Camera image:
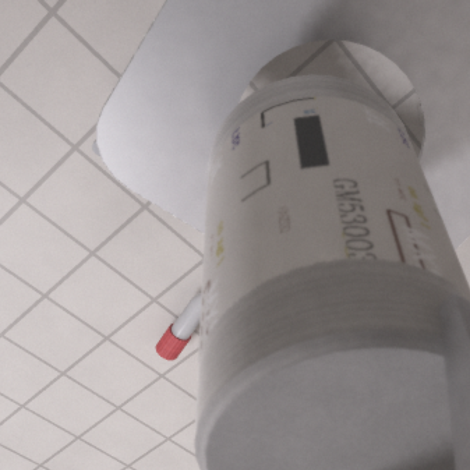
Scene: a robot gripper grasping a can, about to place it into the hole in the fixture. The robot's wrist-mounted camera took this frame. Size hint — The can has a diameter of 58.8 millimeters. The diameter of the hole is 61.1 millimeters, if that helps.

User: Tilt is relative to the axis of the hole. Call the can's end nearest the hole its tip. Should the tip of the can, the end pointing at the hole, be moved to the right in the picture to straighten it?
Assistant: Yes
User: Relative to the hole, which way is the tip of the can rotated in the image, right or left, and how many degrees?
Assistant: Left, 2 degrees
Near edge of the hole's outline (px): x=319, y=40
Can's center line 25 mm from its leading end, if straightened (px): x=315, y=215
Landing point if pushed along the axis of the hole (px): x=309, y=140
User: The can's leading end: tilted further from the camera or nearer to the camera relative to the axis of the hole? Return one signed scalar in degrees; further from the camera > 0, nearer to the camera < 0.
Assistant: -5
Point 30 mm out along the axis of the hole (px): x=336, y=184
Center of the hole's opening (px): x=330, y=141
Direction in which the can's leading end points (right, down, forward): [-0.12, -0.70, 0.71]
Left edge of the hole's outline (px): x=235, y=152
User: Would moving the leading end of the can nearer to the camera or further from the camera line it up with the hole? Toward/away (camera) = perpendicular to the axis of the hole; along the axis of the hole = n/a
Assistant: Further
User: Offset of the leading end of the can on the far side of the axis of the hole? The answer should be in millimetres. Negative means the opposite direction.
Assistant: -1
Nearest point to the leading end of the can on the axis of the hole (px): x=335, y=174
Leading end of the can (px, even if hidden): x=311, y=172
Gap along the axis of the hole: 23 mm
